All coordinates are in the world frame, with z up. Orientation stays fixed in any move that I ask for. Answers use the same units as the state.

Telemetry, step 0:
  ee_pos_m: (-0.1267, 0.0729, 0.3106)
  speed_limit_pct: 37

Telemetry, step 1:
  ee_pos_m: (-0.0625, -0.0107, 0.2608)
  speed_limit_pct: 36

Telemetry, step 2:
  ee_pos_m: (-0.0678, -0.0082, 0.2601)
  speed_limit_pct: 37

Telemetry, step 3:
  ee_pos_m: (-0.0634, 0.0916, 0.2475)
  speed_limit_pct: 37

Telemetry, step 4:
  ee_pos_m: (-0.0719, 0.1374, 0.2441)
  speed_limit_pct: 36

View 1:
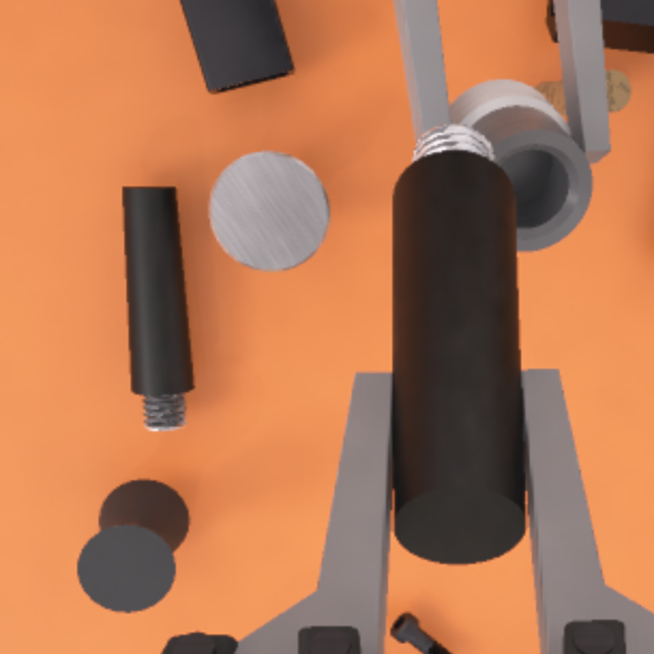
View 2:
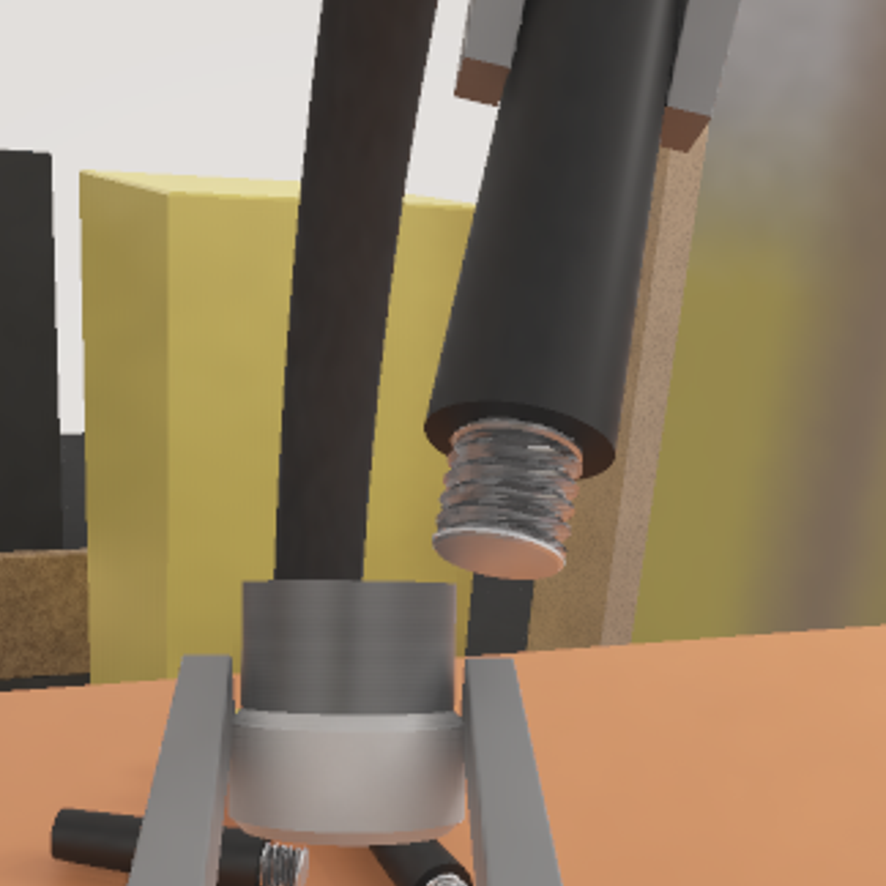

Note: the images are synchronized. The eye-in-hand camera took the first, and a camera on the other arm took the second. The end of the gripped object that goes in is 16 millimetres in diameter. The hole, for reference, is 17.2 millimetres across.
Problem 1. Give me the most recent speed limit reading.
36%
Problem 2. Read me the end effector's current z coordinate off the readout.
0.2441 m
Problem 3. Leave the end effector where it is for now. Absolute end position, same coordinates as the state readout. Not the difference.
(-0.0719, 0.1374, 0.2441)
